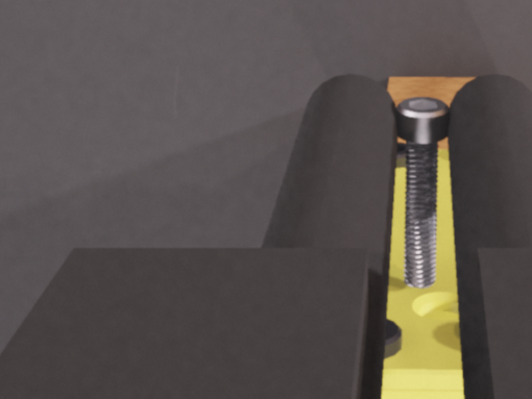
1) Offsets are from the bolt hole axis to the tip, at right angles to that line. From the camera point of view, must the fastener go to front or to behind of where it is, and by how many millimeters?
To front, 4 mm

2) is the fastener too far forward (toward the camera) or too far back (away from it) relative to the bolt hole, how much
too far back, 4 mm

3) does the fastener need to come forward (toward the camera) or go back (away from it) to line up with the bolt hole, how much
forward, 4 mm

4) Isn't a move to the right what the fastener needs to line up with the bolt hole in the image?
Yes

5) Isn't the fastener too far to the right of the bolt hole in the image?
No

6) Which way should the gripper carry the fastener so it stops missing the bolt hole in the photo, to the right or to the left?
It should carry it to the right.

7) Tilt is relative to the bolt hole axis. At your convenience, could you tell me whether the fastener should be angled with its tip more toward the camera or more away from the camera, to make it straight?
Toward

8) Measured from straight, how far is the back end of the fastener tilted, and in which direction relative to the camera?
2.5°, toward the camera

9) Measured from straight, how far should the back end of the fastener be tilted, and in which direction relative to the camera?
2.5°, away from the camera
